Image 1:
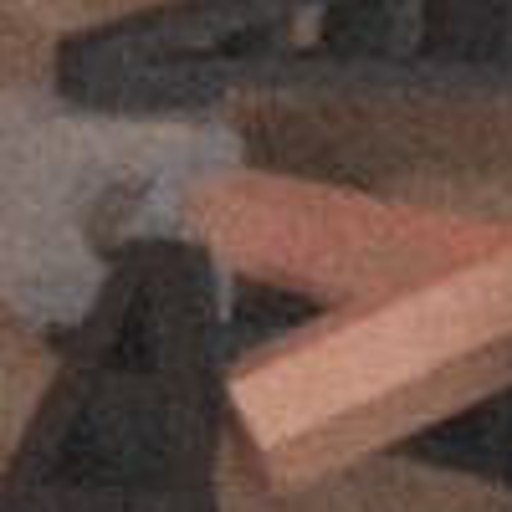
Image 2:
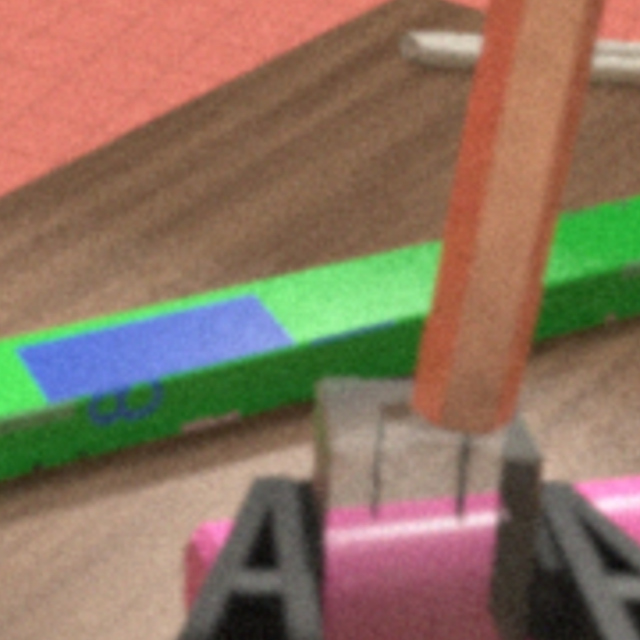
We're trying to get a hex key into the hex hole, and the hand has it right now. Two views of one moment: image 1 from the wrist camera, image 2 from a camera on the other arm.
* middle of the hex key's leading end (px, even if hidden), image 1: [226, 214]
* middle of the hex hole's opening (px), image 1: [129, 225]
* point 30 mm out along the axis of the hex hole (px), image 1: [201, 298]
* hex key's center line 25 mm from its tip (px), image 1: [330, 245]
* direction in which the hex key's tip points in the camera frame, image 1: [-0.21, -0.02, 0.98]
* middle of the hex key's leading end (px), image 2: [460, 418]
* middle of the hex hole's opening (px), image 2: [424, 414]
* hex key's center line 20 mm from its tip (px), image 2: [505, 200]
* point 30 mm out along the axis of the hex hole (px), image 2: [450, 90]
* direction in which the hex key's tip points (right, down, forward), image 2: [-0.10, 0.92, 0.38]
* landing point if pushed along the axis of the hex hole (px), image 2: [457, 447]
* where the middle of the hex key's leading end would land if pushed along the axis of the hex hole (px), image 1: [219, 209]
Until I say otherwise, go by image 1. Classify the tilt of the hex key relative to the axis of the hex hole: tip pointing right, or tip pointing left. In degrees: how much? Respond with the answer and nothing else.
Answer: 6 degrees left
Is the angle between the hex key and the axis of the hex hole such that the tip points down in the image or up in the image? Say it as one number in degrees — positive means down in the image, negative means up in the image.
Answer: 5
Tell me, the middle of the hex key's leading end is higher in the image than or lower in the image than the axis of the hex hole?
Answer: higher
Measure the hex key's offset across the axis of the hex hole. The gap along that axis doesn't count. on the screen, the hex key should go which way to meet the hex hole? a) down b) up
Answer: a
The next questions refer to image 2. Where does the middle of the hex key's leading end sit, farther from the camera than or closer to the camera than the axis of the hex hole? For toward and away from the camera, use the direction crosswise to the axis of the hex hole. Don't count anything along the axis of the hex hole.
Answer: closer
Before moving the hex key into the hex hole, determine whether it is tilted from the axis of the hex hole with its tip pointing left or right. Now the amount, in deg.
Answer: 6 degrees left
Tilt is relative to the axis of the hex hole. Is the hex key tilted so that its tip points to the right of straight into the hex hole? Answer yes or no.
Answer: no
